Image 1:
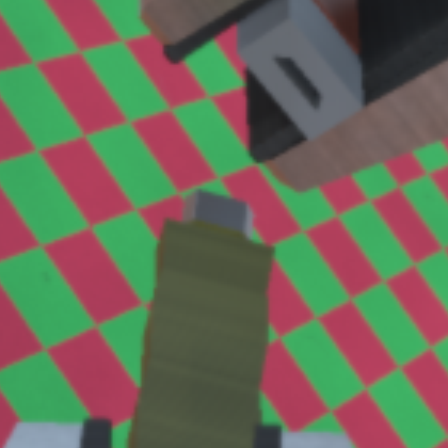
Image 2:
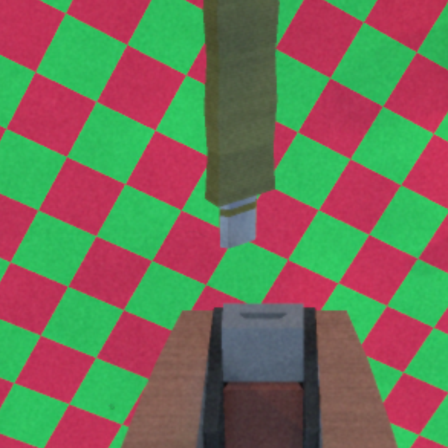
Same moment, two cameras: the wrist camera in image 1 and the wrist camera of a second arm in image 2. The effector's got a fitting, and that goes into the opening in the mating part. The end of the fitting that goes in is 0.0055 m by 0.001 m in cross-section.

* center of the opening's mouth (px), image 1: (300, 80)
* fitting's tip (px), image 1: (221, 200)
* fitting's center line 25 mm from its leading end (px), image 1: (199, 391)
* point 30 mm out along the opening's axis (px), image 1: (303, 300)
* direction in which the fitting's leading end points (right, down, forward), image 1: [0.07, -0.53, 0.85]
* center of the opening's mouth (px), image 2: (262, 315)
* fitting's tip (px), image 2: (240, 242)
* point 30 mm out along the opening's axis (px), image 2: (260, 80)
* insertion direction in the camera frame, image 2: [0.00, 0.87, 0.49]
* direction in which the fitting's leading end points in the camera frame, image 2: [-0.02, 0.89, 0.46]
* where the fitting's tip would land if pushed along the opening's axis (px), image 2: (240, 271)
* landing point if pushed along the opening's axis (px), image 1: (222, 171)
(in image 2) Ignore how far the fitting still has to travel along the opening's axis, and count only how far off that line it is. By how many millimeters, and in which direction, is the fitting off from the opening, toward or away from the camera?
9.8 mm away from the camera
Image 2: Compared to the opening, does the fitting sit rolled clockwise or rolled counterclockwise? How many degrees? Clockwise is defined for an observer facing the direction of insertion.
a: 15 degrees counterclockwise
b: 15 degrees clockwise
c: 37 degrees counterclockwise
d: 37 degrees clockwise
c
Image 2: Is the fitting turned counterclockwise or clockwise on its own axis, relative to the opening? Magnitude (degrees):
counterclockwise, 37 degrees
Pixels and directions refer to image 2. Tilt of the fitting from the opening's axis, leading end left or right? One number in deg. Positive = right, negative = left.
-1
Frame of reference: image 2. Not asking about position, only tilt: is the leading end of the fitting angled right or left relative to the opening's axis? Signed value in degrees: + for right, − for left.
-1
